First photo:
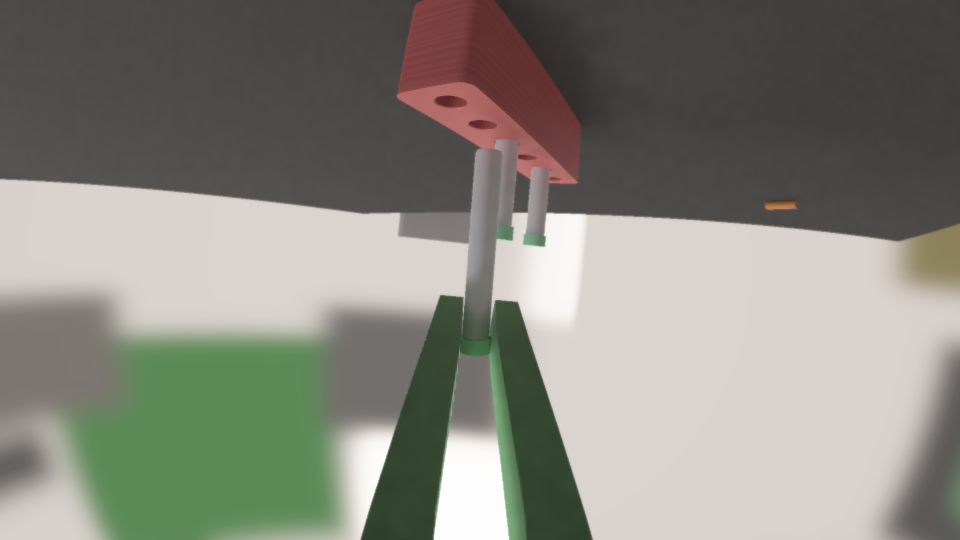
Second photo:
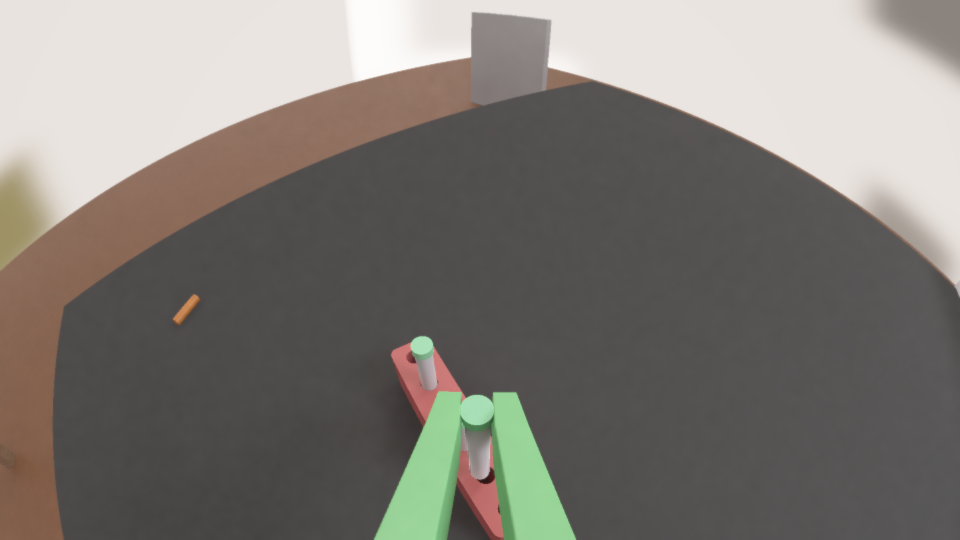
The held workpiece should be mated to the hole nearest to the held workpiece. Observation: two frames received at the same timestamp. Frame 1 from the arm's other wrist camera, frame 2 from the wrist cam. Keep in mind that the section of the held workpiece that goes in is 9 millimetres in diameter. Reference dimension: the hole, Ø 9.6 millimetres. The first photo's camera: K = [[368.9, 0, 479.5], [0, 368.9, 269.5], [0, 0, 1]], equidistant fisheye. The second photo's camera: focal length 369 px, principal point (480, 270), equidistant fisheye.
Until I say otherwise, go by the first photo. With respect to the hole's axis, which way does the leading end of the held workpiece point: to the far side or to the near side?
near side
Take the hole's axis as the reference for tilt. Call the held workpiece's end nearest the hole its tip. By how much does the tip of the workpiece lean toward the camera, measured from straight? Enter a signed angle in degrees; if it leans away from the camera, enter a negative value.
2°
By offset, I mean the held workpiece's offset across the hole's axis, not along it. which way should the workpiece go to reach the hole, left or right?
left
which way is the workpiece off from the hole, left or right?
right
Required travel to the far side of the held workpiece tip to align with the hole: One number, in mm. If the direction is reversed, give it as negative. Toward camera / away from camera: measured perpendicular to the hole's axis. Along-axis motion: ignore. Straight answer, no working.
0.3
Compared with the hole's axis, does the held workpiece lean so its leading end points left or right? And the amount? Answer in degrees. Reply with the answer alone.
1 degree left
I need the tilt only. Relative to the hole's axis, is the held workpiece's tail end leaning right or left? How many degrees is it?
1 degree right
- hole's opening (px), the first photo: (482, 125)
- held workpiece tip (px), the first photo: (489, 151)
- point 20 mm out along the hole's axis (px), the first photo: (477, 182)
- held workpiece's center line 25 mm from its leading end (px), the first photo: (483, 225)
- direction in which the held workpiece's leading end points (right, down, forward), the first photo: [0.07, -0.99, -0.08]
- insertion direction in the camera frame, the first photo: [0.10, -0.99, -0.05]
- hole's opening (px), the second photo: (485, 475)
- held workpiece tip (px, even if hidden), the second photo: (479, 471)
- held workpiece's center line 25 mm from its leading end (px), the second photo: (478, 454)
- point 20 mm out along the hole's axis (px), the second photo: (486, 463)
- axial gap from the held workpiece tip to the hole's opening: 9.2 mm
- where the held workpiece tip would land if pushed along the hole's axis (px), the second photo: (479, 475)
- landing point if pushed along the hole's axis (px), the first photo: (491, 125)
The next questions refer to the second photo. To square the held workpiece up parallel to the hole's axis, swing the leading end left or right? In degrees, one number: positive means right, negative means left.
-1
